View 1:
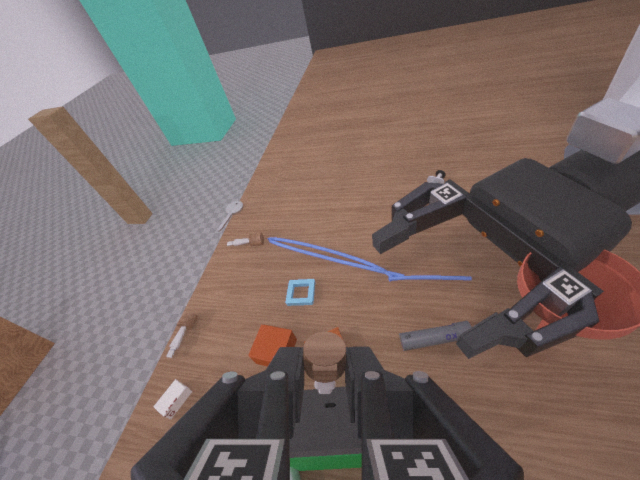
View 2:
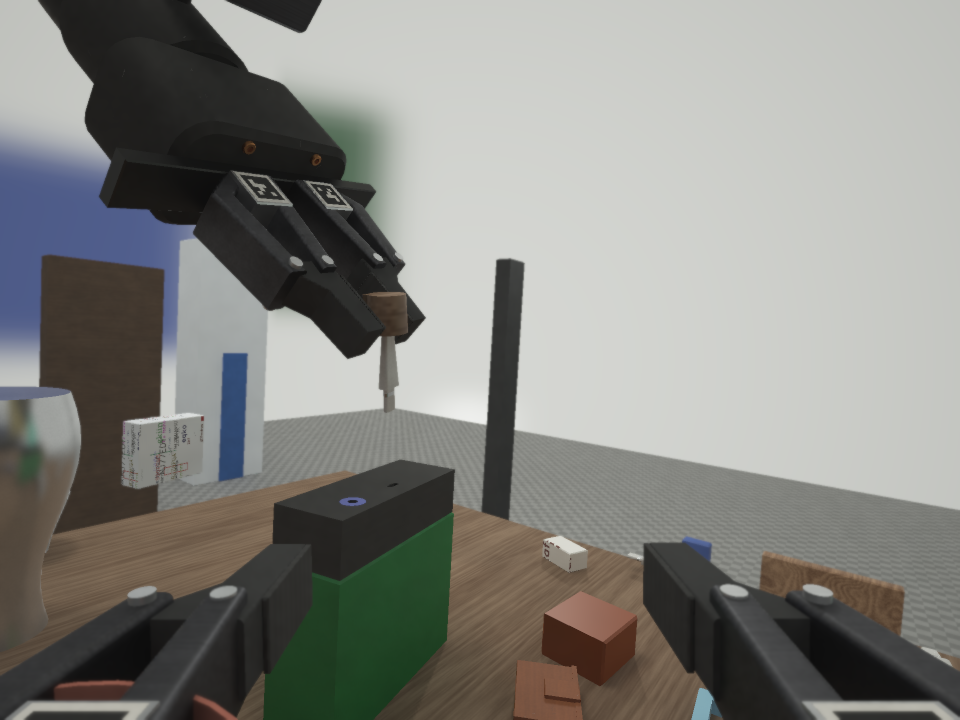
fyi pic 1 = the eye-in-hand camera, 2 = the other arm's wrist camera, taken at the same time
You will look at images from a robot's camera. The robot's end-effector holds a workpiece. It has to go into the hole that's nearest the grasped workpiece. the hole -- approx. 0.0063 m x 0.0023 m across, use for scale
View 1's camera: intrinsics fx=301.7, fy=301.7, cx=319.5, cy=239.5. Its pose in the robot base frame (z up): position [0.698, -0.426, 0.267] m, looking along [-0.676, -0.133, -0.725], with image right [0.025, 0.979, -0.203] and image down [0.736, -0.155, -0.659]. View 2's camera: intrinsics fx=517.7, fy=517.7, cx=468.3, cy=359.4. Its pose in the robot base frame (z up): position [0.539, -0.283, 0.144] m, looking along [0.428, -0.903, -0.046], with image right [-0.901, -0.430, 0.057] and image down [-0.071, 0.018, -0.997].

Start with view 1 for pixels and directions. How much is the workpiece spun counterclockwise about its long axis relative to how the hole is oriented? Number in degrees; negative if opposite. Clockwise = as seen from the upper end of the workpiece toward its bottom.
-1
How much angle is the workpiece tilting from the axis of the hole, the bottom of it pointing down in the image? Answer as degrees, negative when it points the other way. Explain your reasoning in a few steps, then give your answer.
Bottom at (324, 391)
30 mm back along its center line: (324, 365)
If it were straight, that would be at (311, 370)
The difference has a component of 3.9 px up in the image
At about 2.48 px/mm, that's 3.9 / 2.48 = 1.6 mm
Its upper end leans asin(1.6 / 30) = 3° that way, so its bottom points down in the image
=> +3
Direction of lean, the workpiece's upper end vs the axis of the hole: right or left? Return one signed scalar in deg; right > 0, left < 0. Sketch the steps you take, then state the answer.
Bottom at (324, 391)
30 mm back along its center line: (324, 365)
If it were straight, that would be at (311, 370)
The difference has a component of 13.4 px right
At about 2.38 px/mm, that's 13.4 / 2.38 = 5.6 mm
Its upper end leans asin(5.6 / 30) = 11° that way, so its bottom points left
=> +11
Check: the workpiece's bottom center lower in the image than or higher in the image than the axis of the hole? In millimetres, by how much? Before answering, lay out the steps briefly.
Bottom at (324, 391), hole at (330, 405)
Gap along the axis ≈ 30.3 mm
Pushed straight in, it lands at (335, 407)
Its miss has a component of 2.8 px down in the image
Scale that way ≈ 1.99 px/mm
Offset = 2.8 / 1.99 = 1.4 mm
=> 1.4 mm lower
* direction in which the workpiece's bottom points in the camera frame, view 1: [0.01, 0.71, 0.70]
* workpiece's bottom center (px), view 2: (389, 410)
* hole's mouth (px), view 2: (392, 484)
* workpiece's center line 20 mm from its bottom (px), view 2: (388, 361)
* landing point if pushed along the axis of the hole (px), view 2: (385, 485)
